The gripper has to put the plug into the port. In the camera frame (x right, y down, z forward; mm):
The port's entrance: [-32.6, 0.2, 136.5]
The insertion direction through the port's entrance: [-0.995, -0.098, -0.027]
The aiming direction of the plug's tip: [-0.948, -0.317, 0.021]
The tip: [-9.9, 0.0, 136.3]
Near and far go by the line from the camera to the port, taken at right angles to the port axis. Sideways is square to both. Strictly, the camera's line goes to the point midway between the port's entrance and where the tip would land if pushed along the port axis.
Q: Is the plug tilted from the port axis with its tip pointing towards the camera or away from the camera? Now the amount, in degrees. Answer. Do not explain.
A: 3° away

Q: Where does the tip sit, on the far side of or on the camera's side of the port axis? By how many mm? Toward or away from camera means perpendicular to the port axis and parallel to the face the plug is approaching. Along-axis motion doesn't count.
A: 1 mm to the camera's side

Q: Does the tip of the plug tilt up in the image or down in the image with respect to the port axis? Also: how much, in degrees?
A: 13° up

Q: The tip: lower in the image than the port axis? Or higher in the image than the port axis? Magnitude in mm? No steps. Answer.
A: 2 mm higher
